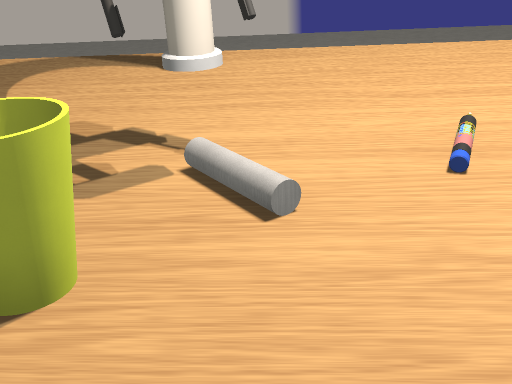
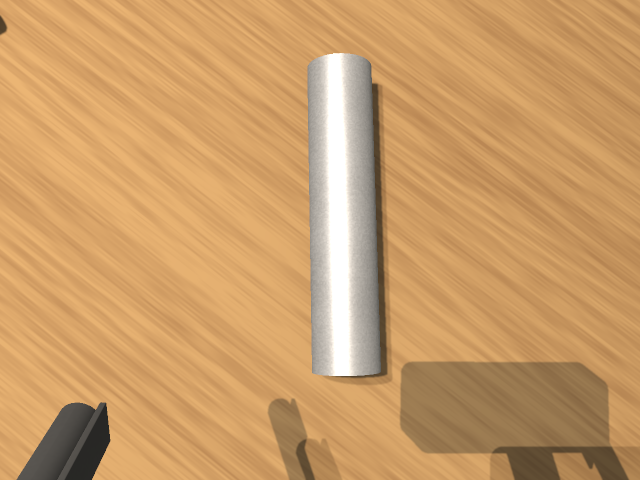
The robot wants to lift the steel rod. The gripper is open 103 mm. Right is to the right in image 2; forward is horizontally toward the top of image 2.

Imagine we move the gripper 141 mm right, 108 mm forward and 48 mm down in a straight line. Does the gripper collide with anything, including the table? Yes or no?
Yes
